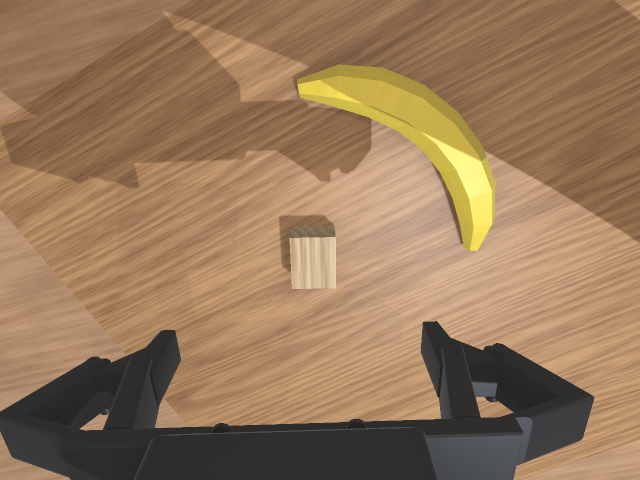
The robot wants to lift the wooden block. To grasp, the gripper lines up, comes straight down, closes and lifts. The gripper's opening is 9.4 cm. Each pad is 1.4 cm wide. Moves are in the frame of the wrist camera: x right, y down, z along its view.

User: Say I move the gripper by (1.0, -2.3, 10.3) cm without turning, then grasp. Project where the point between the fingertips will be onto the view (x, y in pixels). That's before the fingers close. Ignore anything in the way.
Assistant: (322, 265)

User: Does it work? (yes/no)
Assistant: yes
